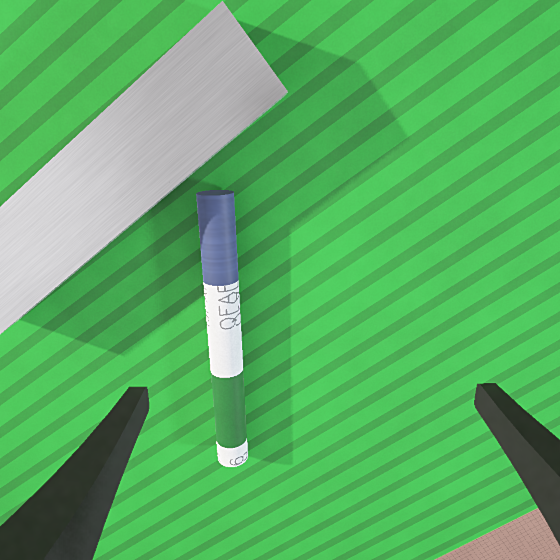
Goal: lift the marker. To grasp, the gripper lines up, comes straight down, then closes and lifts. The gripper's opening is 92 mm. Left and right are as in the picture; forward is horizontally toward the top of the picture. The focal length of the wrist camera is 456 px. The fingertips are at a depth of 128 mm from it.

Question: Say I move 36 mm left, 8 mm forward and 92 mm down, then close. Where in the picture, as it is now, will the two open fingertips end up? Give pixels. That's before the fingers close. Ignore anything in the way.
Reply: (121, 268) and (318, 266)

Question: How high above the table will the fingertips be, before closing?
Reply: 4 mm

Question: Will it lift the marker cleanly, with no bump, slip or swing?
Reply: Yes

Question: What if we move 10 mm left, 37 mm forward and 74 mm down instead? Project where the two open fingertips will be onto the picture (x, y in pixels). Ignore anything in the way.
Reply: (162, 212) and (388, 211)

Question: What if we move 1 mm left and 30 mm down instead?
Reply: (169, 345) and (436, 343)

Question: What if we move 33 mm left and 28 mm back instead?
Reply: (48, 477) and (353, 474)

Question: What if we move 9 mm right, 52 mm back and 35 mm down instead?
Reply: (207, 457) and (441, 454)
